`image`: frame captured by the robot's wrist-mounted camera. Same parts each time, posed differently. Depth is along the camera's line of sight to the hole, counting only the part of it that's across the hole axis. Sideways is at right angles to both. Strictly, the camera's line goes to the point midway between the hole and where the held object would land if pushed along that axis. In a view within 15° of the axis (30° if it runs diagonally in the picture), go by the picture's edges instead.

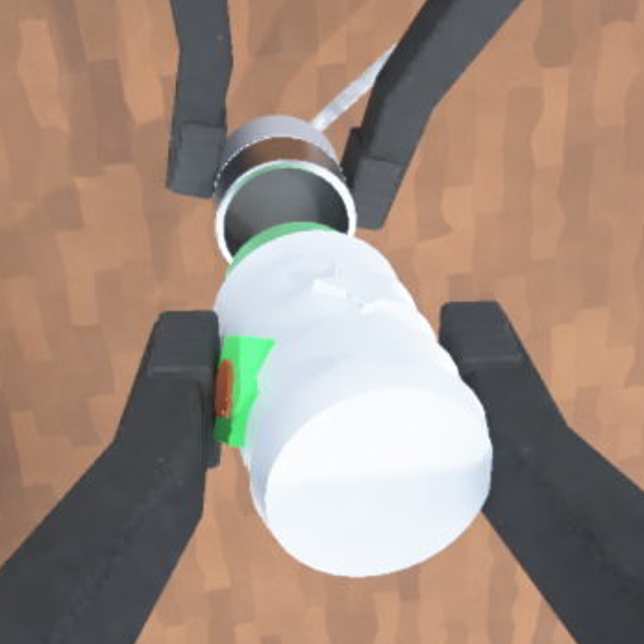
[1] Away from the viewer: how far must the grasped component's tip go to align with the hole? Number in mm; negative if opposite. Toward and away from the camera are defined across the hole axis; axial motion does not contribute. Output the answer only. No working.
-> 1.9
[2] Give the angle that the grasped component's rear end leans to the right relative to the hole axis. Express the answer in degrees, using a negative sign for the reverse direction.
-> 6
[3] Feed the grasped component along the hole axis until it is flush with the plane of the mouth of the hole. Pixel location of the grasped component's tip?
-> (280, 219)

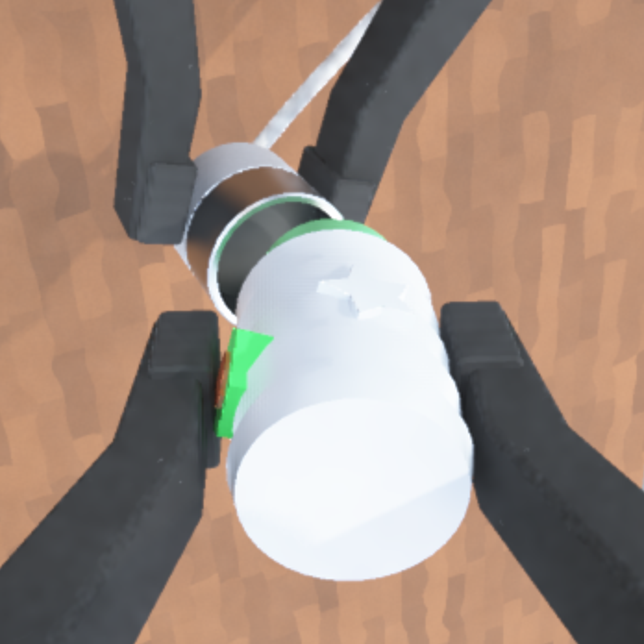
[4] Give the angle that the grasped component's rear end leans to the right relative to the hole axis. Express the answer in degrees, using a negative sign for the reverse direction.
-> -17
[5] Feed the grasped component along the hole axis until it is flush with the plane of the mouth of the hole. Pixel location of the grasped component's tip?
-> (304, 254)

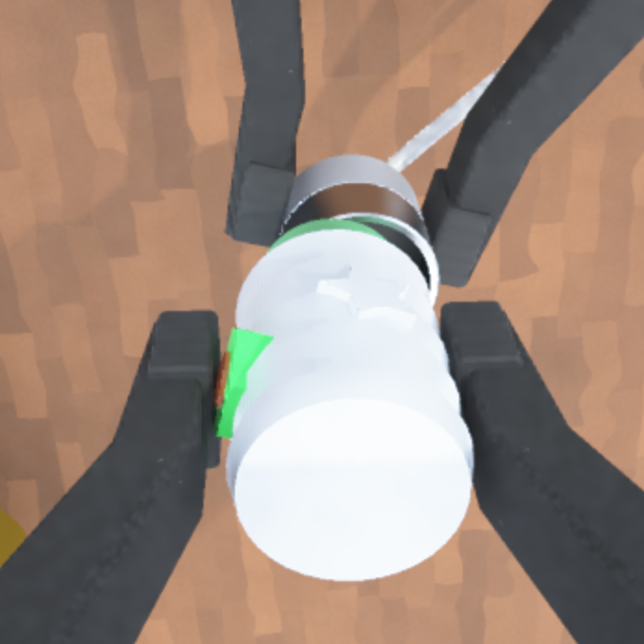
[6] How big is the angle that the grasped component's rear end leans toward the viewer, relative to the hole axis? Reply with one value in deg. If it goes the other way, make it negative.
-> 0
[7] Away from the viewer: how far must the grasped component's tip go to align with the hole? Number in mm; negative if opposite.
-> 2.4
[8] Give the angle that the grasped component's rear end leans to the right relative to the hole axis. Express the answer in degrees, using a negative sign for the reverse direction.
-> 0
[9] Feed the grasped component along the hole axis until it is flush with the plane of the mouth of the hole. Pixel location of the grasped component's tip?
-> (329, 277)

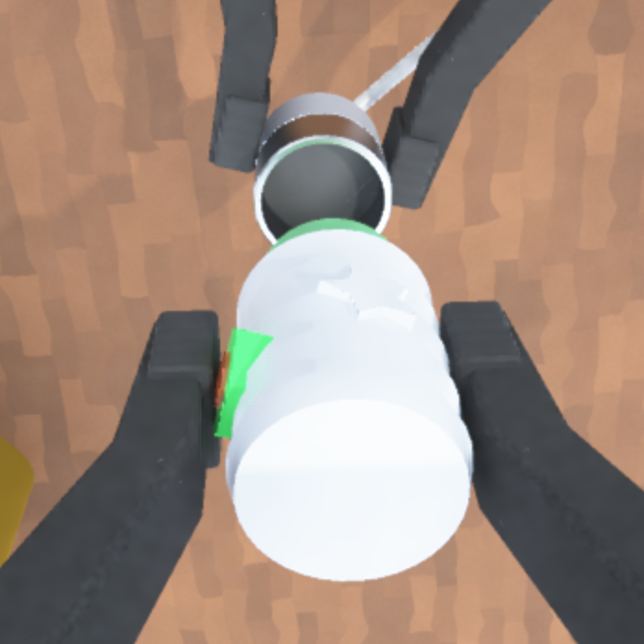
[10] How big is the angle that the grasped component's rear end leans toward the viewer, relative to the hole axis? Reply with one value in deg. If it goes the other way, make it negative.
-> 0
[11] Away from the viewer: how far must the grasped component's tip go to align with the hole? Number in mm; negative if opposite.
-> 0.0
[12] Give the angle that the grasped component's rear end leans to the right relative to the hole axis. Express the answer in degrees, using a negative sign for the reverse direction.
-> 0
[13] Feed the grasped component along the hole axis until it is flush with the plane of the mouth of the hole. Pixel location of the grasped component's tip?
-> (322, 202)

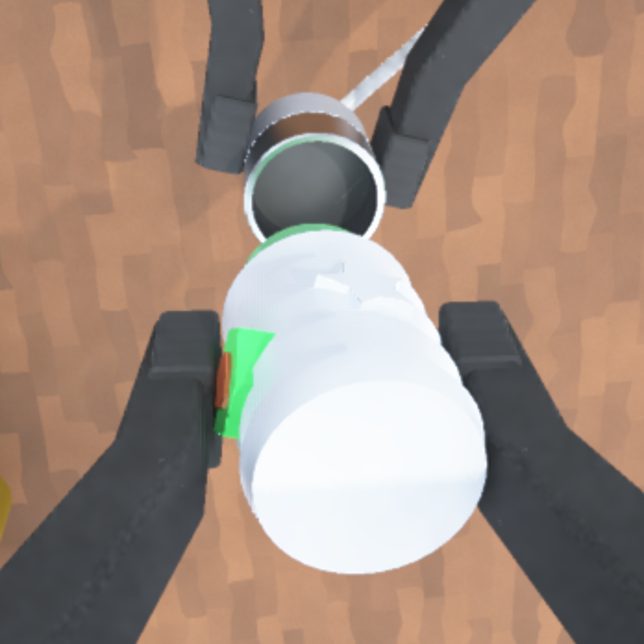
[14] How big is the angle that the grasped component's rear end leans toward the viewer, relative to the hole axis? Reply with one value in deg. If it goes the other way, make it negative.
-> 1
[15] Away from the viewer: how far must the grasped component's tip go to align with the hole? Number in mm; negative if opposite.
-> -2.5
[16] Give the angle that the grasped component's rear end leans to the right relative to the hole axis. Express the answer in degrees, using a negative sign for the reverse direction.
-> 4
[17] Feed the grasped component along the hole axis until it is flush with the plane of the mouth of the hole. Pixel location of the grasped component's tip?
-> (297, 218)

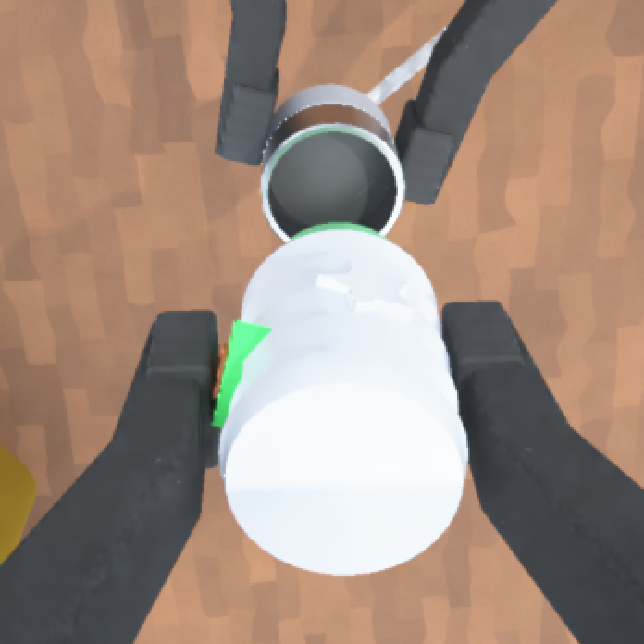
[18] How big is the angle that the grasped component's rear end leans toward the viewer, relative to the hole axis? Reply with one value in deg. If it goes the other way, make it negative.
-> 1
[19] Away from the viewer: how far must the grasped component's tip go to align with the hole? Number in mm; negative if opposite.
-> -5.4
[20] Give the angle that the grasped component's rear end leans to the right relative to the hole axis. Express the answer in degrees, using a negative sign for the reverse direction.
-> -2
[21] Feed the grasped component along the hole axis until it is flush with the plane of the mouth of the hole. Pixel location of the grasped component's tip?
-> (332, 223)

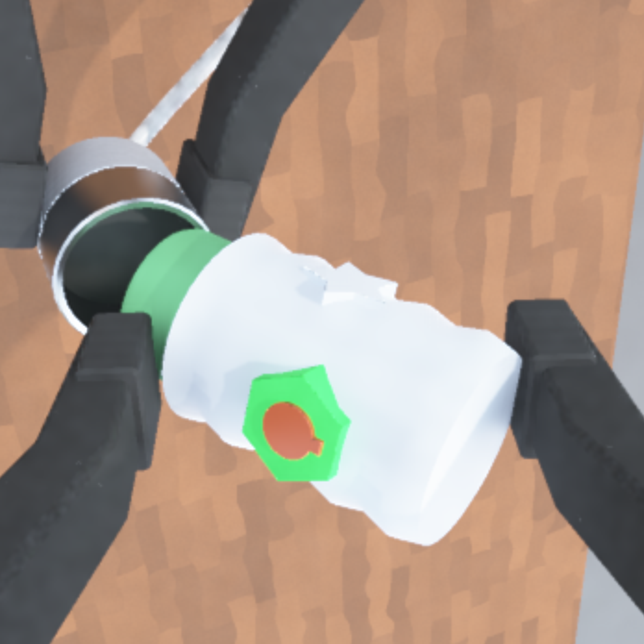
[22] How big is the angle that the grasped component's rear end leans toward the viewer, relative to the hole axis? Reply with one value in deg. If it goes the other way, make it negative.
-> -17
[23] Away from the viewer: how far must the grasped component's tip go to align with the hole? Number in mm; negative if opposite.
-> -2.0
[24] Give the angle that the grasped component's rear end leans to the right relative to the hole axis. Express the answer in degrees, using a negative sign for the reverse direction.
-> 29
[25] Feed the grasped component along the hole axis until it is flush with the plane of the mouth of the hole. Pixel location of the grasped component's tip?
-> (159, 278)

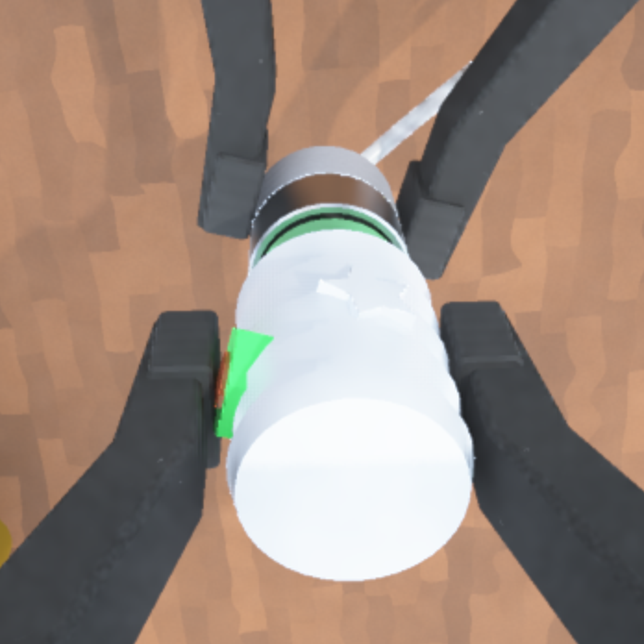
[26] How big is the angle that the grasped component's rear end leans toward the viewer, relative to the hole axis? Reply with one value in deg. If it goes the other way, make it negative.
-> 0
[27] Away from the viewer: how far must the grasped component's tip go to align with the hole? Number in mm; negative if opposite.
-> 0.0
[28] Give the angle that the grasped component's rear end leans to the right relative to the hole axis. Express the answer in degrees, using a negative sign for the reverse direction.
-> 0
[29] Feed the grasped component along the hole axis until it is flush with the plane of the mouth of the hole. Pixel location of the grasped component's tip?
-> (329, 279)
